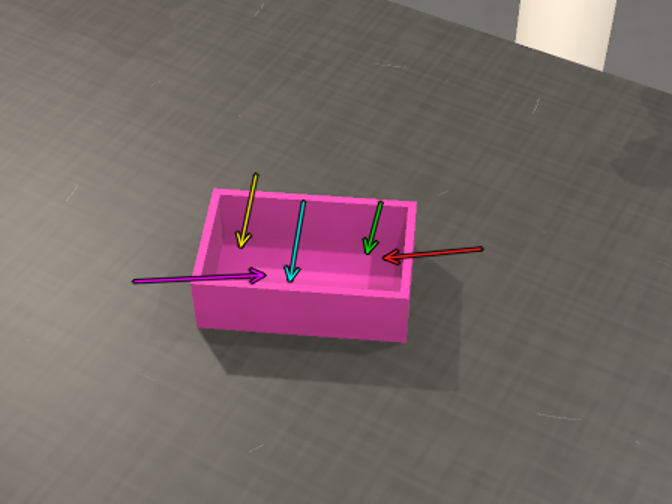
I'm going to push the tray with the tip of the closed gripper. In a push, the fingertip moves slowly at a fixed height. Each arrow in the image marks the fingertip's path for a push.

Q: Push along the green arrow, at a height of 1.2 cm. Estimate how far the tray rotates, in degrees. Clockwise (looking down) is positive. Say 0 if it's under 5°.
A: 15
